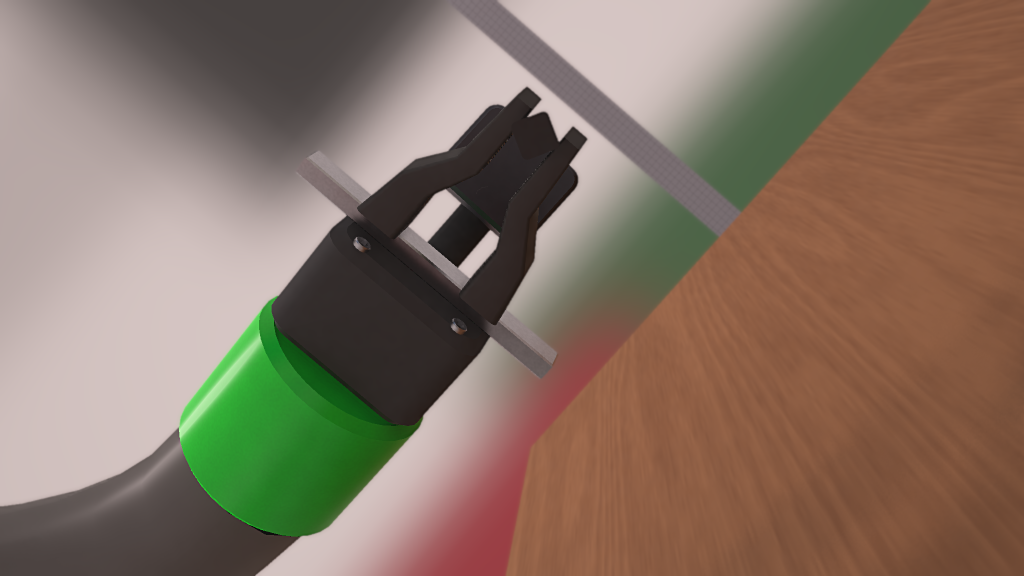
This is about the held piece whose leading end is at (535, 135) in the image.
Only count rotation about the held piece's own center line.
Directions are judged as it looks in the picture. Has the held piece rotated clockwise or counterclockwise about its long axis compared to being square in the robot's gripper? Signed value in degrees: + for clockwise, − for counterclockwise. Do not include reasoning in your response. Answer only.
28
